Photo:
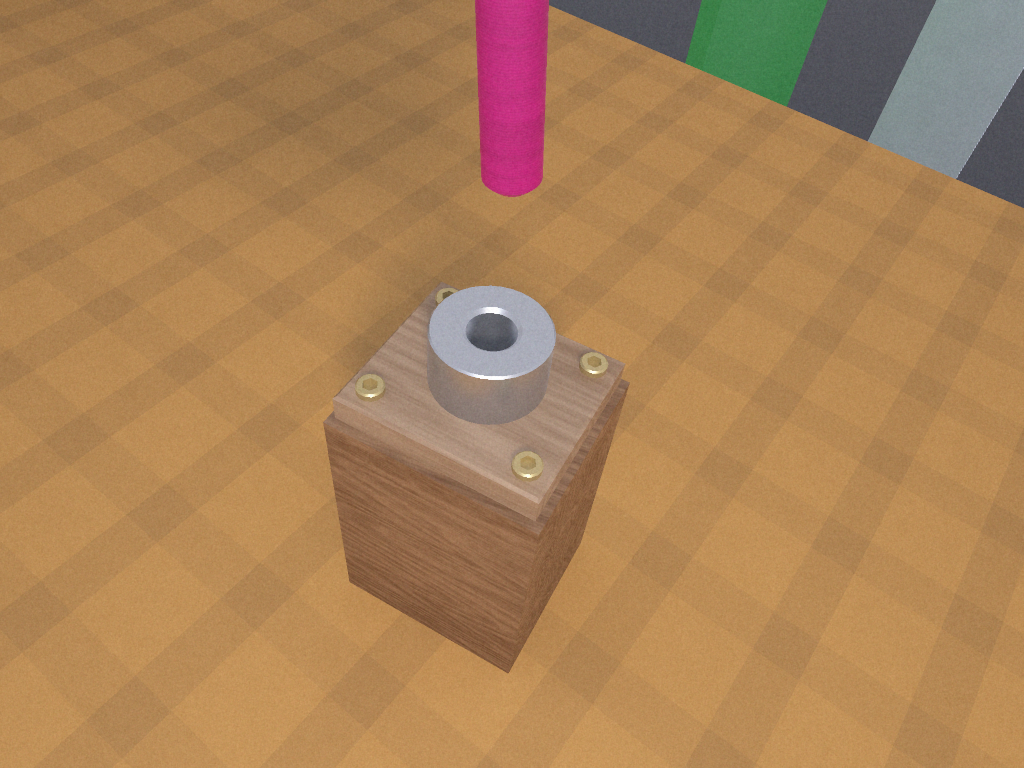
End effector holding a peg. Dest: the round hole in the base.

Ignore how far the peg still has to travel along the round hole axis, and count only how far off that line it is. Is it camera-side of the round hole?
Yes.
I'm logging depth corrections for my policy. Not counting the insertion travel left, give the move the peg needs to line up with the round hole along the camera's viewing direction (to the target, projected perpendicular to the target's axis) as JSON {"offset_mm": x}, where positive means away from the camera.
{"offset_mm": 3.5}
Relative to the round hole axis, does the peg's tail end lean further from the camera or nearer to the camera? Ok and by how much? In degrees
0°
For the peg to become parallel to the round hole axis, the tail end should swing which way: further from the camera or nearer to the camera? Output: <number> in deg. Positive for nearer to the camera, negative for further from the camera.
0
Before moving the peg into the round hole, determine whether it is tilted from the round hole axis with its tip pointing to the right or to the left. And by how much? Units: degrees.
Right, 5°
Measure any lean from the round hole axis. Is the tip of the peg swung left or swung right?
It's swung right.
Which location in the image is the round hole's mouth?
(492, 328)
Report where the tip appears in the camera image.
(512, 183)
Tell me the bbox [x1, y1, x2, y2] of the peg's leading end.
[490, 171, 533, 196]
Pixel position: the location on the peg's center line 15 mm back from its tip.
(512, 96)
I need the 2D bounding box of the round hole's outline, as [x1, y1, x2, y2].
[465, 310, 518, 348]
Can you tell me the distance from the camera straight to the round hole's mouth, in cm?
15.7 cm
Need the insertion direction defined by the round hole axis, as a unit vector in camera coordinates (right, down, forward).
[-0.08, 0.64, 0.77]
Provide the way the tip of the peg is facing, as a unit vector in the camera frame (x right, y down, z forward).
[0.00, 0.64, 0.77]
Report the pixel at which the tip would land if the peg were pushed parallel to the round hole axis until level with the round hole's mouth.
(496, 342)
